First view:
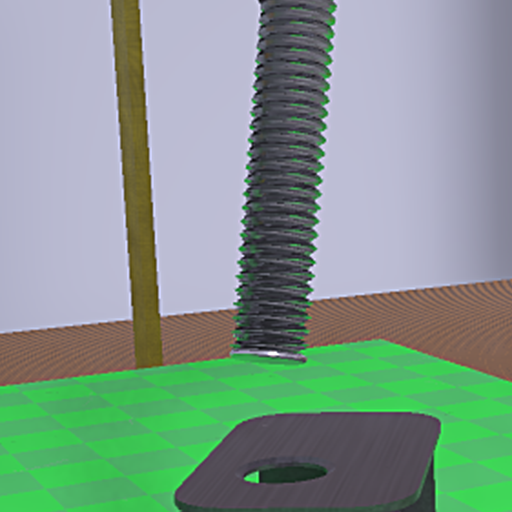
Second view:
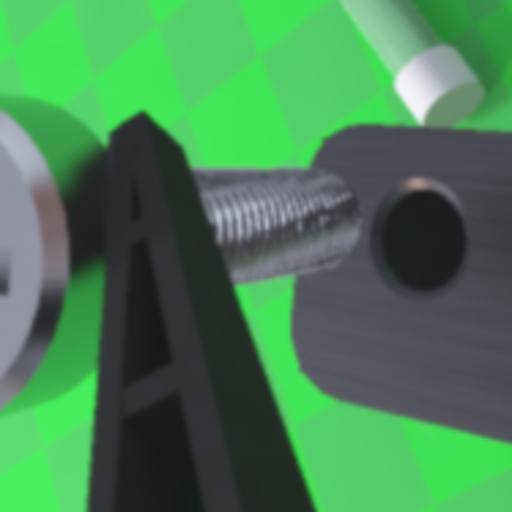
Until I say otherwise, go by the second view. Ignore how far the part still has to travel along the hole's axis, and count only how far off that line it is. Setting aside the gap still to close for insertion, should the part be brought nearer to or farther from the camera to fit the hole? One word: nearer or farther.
nearer
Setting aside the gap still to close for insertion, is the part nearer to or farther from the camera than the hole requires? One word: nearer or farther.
farther
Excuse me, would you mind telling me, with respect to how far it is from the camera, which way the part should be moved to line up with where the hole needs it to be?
Nearer the camera
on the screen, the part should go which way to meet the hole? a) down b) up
a
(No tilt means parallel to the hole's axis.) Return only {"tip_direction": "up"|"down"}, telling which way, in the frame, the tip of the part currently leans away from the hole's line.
{"tip_direction": "up"}
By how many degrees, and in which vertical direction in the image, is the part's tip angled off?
4° up
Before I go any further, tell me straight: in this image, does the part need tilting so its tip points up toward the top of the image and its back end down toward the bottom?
No
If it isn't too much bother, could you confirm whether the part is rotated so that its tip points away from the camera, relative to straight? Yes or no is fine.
Yes
